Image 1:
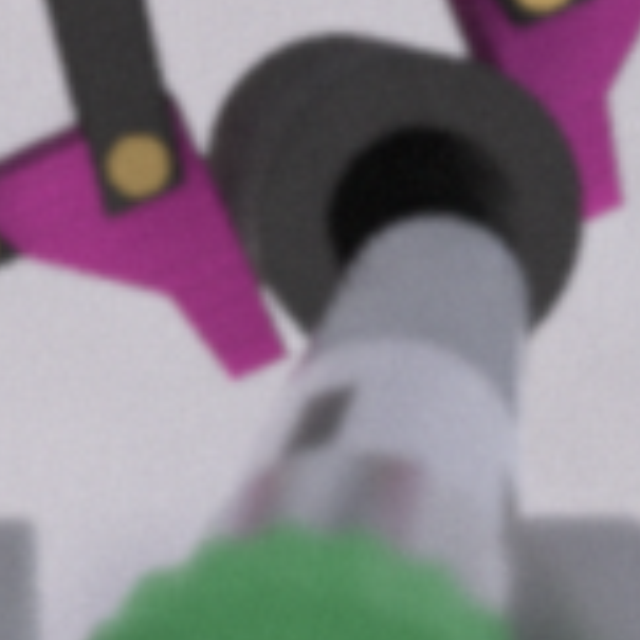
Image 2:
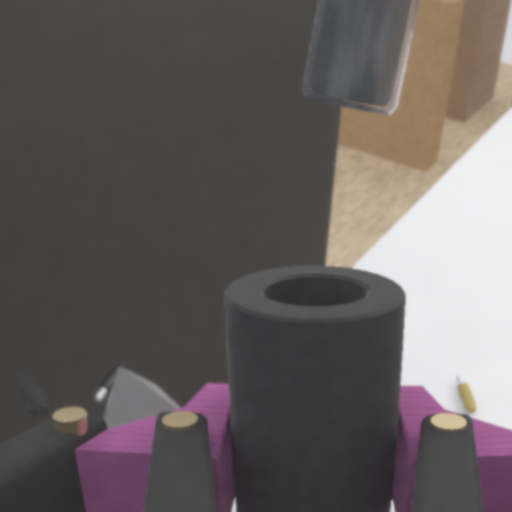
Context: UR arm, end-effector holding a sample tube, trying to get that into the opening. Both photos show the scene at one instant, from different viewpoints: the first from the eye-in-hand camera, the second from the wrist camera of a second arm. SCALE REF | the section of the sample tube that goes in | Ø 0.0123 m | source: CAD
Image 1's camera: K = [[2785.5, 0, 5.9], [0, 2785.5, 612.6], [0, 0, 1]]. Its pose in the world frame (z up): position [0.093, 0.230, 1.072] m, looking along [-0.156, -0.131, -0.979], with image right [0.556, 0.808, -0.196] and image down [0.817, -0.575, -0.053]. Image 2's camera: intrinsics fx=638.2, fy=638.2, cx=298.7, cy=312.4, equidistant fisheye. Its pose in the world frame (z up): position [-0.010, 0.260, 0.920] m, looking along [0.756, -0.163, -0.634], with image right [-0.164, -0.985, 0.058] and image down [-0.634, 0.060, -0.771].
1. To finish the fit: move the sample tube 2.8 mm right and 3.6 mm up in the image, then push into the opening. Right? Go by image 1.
Not yet. Tilt the sample tube's tail end 11.2 degrees right, pivoting on its tip. Then make that move, and push it straight in.
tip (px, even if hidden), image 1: [434, 311]
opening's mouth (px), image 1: [422, 220]
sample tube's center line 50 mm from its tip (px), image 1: [391, 458]
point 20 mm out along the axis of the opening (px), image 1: [469, 249]
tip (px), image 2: [347, 104]
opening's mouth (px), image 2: [315, 288]
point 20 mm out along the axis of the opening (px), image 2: [315, 135]
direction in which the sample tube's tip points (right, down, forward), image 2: [-0.18, 0.90, 0.40]
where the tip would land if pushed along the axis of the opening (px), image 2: [345, 284]
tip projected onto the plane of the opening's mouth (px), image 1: [382, 270]
